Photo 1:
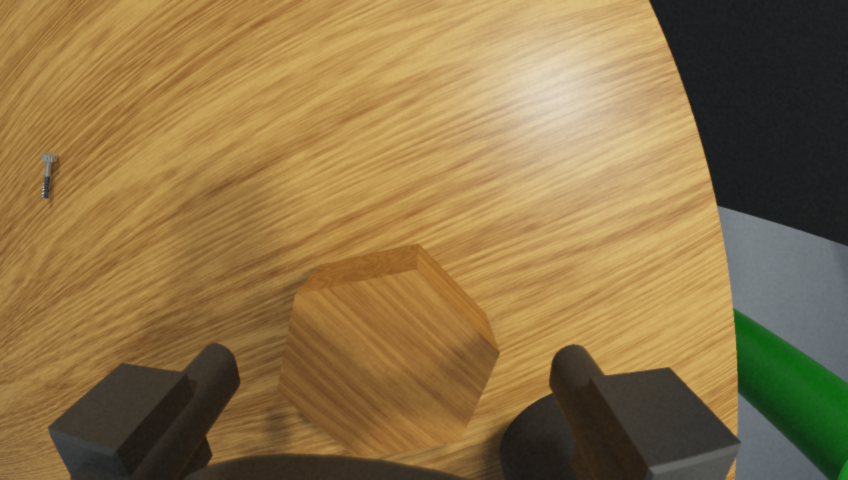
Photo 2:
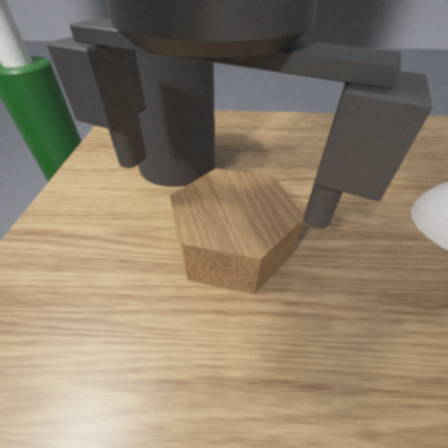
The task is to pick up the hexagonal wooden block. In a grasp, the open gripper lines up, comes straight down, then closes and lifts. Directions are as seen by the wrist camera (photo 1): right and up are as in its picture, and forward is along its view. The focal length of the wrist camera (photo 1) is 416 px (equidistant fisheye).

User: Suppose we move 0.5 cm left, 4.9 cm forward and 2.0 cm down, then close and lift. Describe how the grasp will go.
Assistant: It's held firmly, and lifts cleanly.

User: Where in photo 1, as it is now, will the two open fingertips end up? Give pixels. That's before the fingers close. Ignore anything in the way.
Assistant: (281, 378) and (500, 380)

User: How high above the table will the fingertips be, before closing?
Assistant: 1.5 cm

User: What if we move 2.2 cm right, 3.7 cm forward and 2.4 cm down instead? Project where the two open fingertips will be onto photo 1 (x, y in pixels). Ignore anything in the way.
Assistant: (336, 402) and (570, 396)

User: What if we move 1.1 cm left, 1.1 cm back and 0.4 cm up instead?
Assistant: (191, 362) and (523, 370)

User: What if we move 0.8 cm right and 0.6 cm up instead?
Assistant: (261, 350) and (575, 348)

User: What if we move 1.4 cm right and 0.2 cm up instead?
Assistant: (281, 364) and (593, 359)
